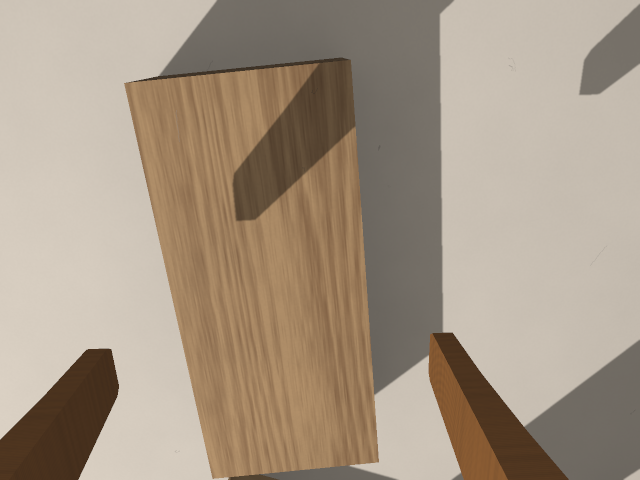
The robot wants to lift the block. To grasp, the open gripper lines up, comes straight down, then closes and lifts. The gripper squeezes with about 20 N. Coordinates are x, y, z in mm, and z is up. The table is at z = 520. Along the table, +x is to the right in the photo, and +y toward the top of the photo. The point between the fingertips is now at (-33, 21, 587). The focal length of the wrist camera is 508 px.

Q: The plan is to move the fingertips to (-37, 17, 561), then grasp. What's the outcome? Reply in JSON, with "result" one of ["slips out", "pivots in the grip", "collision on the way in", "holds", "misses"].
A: {"result": "misses"}
